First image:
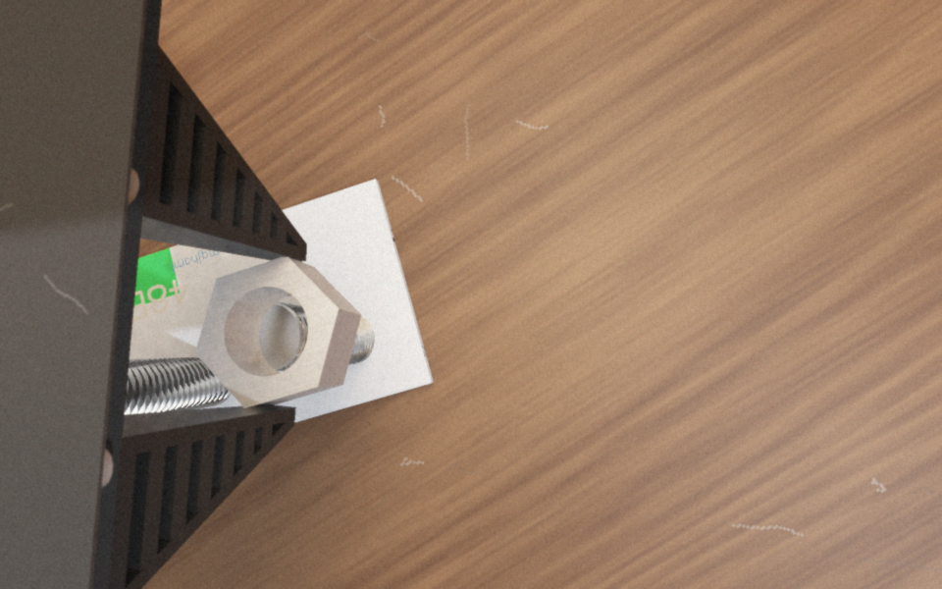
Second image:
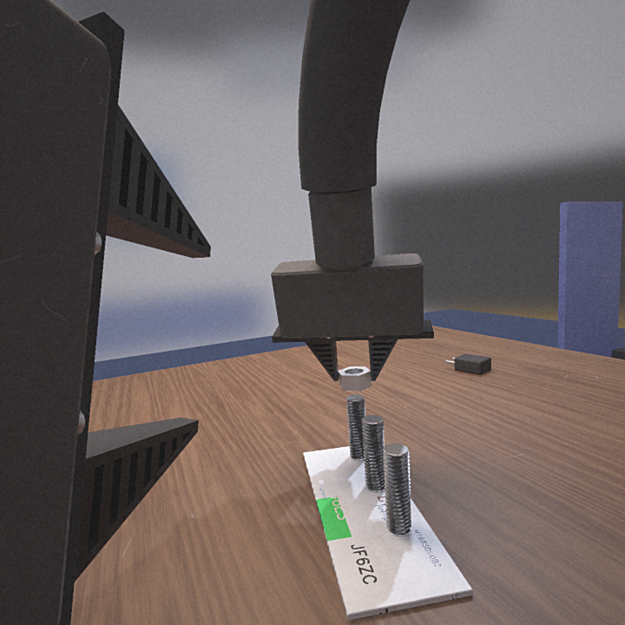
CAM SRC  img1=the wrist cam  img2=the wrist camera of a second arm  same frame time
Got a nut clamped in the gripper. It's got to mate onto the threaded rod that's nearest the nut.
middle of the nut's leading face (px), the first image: (296, 335)
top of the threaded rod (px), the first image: (269, 336)
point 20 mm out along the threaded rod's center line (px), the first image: (219, 334)
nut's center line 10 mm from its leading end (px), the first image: (274, 332)
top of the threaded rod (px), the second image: (355, 397)
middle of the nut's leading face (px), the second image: (355, 386)
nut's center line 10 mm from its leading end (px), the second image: (354, 375)
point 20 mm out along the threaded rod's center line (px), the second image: (354, 374)
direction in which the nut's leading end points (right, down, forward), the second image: [0.10, 0.99, 0.13]
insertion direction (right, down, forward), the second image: [0.07, 0.99, 0.13]
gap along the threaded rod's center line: 6.7 mm
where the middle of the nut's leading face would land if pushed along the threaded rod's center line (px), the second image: (355, 393)
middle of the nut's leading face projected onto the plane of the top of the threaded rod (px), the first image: (309, 335)

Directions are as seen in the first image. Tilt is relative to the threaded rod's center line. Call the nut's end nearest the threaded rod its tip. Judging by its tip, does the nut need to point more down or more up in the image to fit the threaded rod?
up

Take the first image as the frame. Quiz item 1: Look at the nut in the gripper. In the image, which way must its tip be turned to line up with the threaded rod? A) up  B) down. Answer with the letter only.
A

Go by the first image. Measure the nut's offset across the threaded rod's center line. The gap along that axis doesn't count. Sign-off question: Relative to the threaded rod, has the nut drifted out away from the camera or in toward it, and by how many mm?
In toward the camera, 9.4 mm

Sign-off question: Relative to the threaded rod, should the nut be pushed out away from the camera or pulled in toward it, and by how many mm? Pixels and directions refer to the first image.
Out away from the camera, 9.4 mm

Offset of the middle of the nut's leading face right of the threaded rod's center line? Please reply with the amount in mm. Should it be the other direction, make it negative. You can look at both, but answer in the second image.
0.3

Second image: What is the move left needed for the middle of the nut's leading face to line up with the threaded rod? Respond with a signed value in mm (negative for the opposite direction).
0.3
